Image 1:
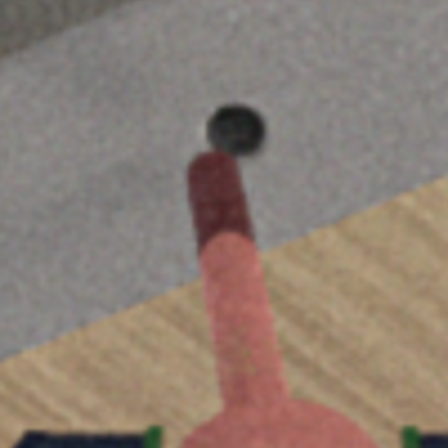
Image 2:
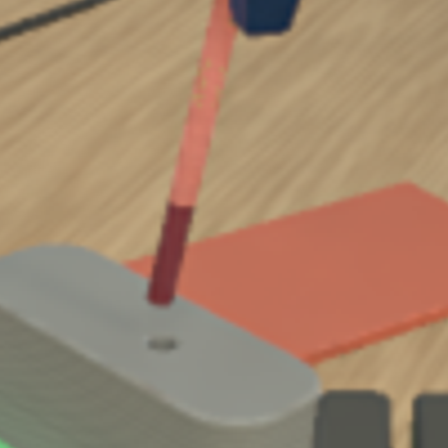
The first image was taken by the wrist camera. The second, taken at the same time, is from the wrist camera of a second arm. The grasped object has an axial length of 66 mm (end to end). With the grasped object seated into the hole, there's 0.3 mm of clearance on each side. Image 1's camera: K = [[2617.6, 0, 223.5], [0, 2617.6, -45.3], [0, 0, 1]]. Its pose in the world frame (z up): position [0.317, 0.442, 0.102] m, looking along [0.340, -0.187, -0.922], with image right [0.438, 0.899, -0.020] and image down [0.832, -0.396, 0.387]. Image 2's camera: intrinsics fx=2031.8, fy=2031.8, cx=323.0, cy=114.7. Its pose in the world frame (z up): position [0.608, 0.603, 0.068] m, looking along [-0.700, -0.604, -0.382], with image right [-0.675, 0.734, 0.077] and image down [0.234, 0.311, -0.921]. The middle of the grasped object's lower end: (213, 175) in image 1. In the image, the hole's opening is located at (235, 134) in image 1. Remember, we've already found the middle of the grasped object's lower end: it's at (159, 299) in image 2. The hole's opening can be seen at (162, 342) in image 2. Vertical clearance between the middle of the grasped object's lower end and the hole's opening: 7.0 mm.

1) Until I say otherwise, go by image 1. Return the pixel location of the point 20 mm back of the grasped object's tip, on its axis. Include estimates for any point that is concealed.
(231, 269)

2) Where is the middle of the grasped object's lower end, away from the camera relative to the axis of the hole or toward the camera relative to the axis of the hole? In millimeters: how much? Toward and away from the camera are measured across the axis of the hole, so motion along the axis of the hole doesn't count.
Away, 0.3 mm

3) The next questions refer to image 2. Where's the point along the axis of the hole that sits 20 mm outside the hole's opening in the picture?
(168, 231)

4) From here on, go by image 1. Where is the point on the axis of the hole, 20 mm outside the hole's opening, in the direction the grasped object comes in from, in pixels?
(230, 252)

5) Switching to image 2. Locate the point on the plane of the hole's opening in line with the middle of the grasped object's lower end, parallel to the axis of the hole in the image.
(157, 337)

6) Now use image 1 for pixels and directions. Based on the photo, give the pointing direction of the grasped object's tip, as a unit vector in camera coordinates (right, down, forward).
[-0.07, -0.26, 0.96]

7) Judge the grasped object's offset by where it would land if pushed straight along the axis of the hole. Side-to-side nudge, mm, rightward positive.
1.6 mm

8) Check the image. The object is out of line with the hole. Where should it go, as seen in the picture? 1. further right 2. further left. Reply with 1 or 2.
1

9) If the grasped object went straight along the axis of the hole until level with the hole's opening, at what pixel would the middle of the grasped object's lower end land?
(215, 137)

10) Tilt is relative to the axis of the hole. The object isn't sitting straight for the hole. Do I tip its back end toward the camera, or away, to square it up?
Away

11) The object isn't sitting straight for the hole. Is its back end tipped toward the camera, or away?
Toward

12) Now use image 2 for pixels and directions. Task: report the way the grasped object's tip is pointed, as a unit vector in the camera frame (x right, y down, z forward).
[-0.23, 0.89, 0.41]

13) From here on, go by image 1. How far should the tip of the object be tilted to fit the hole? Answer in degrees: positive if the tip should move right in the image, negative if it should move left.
+5°

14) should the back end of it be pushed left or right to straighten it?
left

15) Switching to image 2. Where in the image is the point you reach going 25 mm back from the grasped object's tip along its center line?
(190, 164)
